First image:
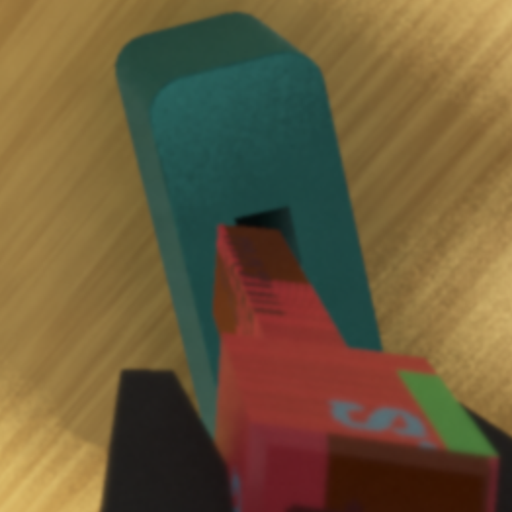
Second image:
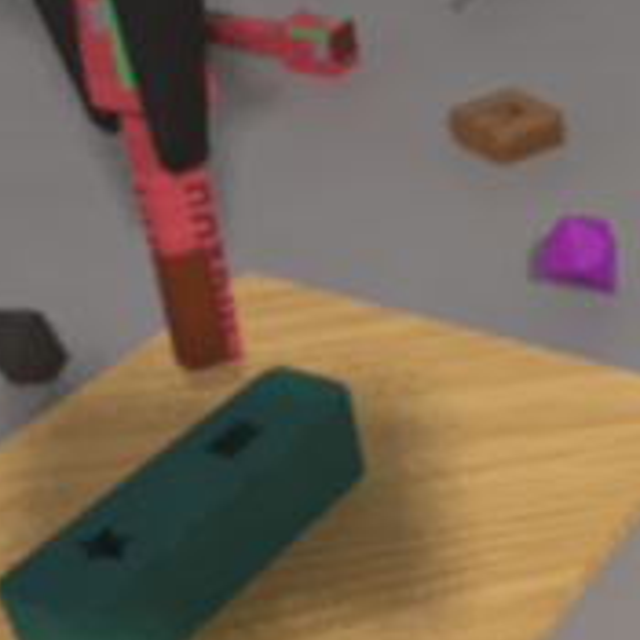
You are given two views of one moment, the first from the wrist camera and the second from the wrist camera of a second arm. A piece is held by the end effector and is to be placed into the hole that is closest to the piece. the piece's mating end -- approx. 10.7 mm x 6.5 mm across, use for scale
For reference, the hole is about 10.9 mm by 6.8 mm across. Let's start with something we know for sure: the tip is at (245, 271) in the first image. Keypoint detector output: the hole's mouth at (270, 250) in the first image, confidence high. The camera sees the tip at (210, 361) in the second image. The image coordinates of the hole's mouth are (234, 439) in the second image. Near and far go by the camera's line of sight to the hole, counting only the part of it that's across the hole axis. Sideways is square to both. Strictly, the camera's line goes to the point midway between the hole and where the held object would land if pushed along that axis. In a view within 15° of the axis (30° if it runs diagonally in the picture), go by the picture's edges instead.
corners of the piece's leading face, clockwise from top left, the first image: (218, 224), (279, 230), (272, 319), (212, 312)
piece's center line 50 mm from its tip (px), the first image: (320, 447)
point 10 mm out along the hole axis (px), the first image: (298, 286)
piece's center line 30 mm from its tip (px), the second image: (176, 201)
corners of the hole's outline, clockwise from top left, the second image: (201, 449), (238, 420), (267, 428), (230, 458)
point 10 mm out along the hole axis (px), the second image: (223, 395)
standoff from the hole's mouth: 13 mm
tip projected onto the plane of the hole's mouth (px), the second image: (225, 418)
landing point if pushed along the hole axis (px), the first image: (213, 227)
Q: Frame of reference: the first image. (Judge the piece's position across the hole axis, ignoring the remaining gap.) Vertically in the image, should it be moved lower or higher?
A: Lower
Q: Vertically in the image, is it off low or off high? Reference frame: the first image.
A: High
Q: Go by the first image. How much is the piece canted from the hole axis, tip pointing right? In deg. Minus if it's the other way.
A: 11.0
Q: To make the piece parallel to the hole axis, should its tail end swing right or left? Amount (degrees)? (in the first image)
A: right, 11.0°
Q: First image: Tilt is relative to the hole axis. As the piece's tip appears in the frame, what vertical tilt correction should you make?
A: Tip tilted up
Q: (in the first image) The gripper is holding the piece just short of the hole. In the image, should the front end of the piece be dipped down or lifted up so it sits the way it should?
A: up
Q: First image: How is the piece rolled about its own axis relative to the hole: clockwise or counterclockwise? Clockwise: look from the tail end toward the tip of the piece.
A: clockwise
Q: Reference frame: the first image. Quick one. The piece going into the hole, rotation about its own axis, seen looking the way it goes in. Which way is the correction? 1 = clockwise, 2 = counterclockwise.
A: 2
